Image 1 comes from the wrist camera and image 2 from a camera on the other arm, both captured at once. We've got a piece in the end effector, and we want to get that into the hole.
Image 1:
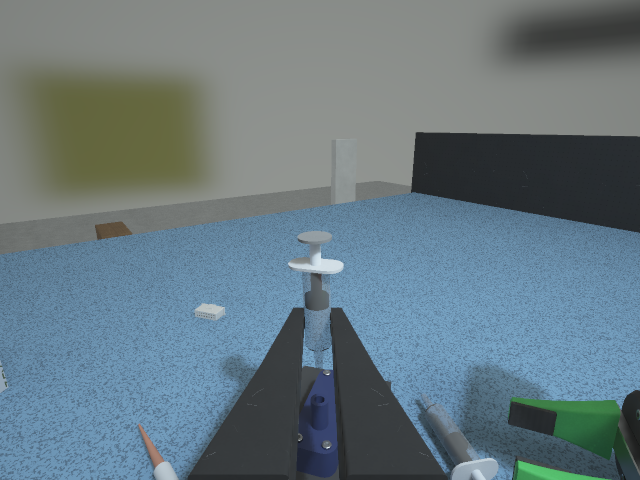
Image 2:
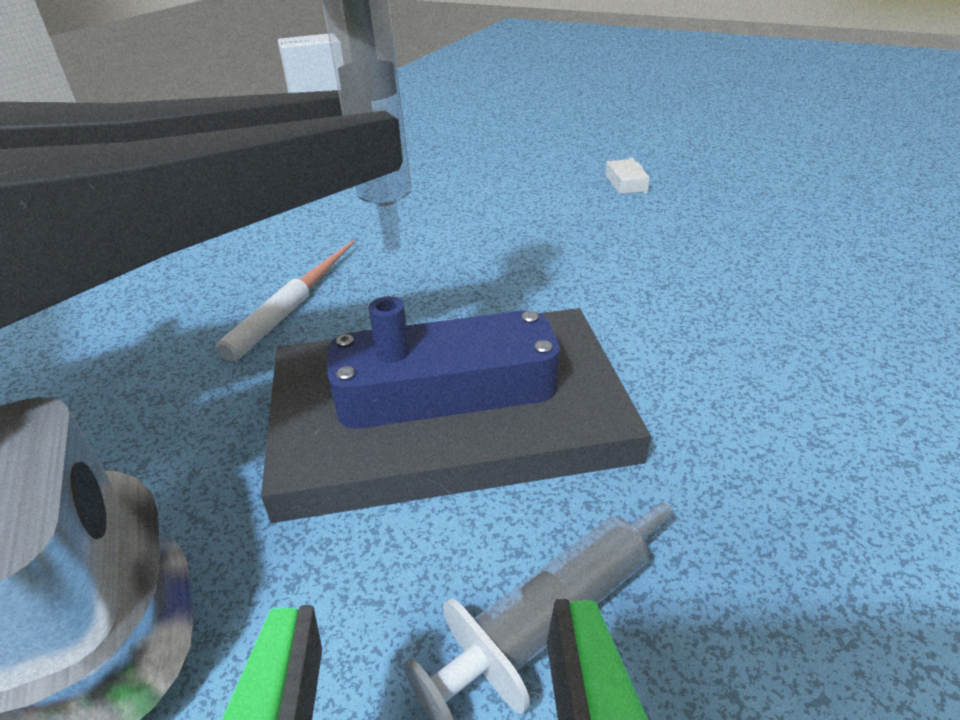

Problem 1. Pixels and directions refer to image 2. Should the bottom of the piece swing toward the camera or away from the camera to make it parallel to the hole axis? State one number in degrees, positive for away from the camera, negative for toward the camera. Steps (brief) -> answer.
If it were straight, the piece would be seen about 62° from end-on
It's seen about 63° from end-on
Its top leans 63 - 62 = 1° away from the camera, so its bottom points toward the camera
Answer: 1

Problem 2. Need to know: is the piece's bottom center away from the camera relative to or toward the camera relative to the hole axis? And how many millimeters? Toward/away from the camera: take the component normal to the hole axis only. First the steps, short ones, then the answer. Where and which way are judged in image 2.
Image 2: bottom at [393, 247], hole at [386, 305]
Image 1: bottom at [319, 368], hole at [319, 399]
Let g be the gap along the axis, d the offset away from image 2's camera, and s the offset to the right in image 2
s ≈ 4.1 mm
In image 2 it looks 15.7 mm out along the axis: 0.84 g + 0.54 d - 0.01 s = 15.7
In image 1 it looks -0.2 mm across the axis (right is positive): -0.96 d + 0.29 s = -0.2
Solving: g = 17.8 mm, d = 1.4 mm
Answer: 1.4 mm away

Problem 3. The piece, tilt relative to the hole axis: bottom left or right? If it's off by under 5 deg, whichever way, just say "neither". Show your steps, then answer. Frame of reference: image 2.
Bottom at [393, 247]
50 mm back along its center line: [363, 50]
If it were straight, that would be at [368, 50]
The difference has a component of 5.6 px left
At about 4.42 px/mm, that's 5.6 / 4.42 = 1.3 mm
Its top leans asin(1.3 / 50) = 1° that way, so its bottom points right
Answer: neither
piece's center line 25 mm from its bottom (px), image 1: [317, 330]
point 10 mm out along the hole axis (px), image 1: [319, 384]
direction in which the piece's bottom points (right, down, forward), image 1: [0.03, 0.95, 0.32]
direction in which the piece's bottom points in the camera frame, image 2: [0.06, 0.79, 0.61]
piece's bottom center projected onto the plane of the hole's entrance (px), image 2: [399, 301]
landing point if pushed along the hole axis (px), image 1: [319, 394]

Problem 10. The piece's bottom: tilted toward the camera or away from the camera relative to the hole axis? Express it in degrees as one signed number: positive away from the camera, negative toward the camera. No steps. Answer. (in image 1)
1

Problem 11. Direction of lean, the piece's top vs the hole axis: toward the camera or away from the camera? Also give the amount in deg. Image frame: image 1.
1 deg toward
